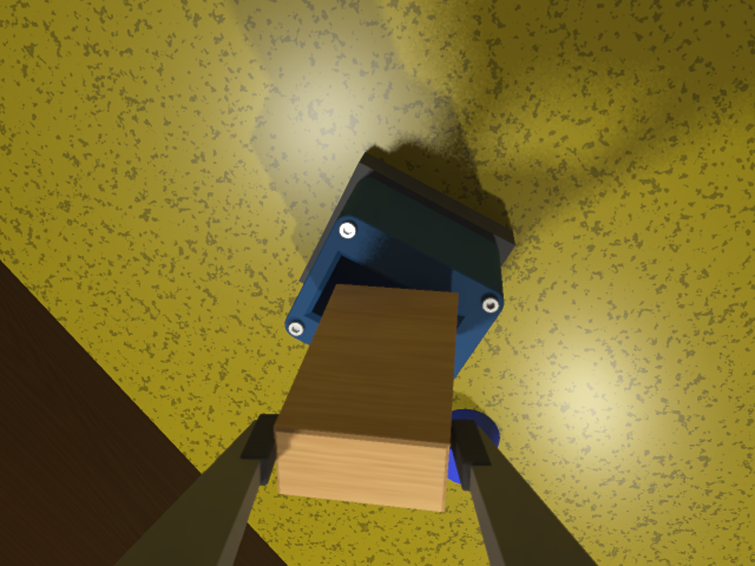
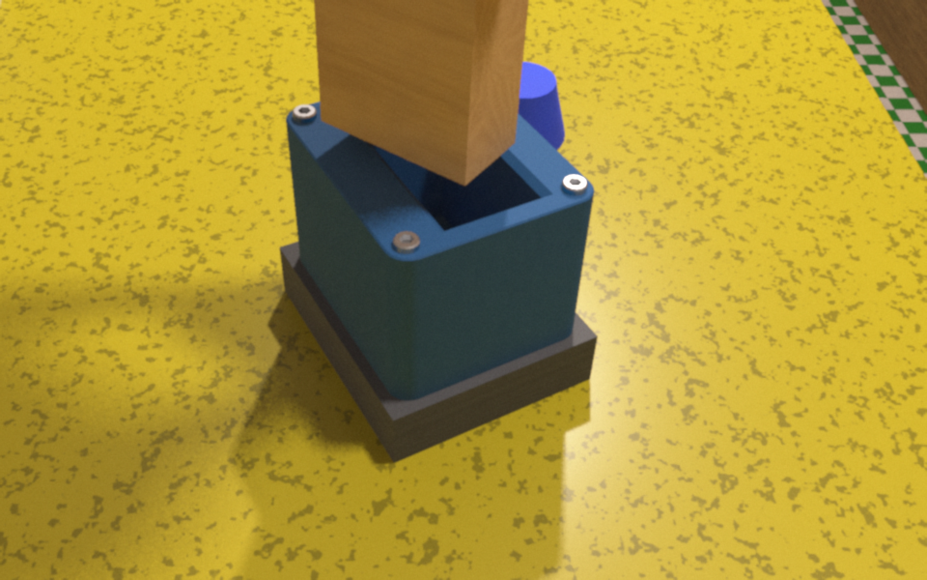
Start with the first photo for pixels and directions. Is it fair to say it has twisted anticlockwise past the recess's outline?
Yes
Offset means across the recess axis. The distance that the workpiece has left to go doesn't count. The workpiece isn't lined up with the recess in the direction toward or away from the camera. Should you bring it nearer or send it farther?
Farther
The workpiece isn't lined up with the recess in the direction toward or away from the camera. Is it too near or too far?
Too near
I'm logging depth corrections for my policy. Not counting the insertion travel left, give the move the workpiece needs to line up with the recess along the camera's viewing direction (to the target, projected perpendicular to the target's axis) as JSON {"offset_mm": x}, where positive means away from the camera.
{"offset_mm": 5.6}
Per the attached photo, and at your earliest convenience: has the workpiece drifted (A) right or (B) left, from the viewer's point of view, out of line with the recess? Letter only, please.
A
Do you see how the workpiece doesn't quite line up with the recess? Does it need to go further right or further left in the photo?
It needs to go further left.
